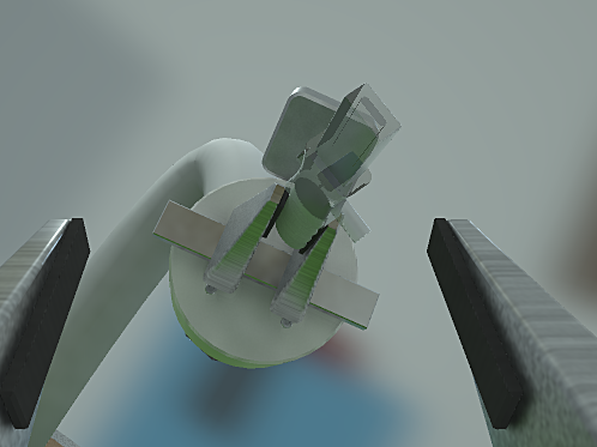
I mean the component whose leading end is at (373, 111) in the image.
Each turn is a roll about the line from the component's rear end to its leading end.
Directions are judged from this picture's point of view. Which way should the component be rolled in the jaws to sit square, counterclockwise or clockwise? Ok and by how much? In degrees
counterclockwise, 30°
